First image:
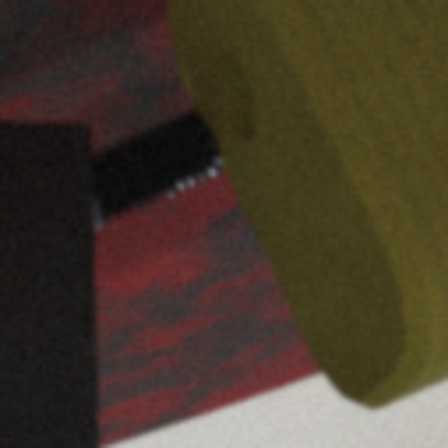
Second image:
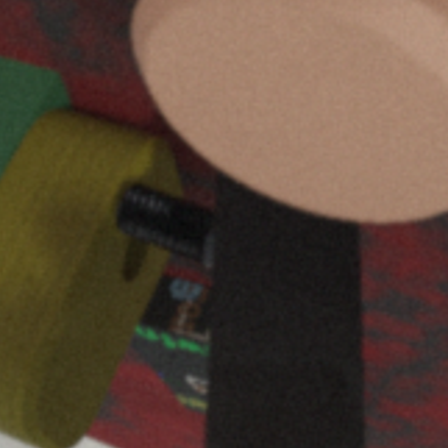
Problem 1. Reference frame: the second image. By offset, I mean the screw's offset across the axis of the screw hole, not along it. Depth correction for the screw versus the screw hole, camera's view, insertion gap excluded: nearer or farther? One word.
farther
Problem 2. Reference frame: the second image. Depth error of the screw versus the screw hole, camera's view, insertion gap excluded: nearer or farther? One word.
nearer
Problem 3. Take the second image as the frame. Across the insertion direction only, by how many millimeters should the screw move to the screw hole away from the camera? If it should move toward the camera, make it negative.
+11 mm
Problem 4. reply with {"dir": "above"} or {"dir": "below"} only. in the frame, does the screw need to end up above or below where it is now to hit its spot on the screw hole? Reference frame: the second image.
{"dir": "below"}
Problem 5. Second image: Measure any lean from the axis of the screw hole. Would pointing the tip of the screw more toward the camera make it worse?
No
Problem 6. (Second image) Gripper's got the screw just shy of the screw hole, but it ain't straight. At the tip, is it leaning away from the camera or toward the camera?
Away
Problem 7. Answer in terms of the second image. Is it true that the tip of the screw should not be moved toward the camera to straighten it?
No
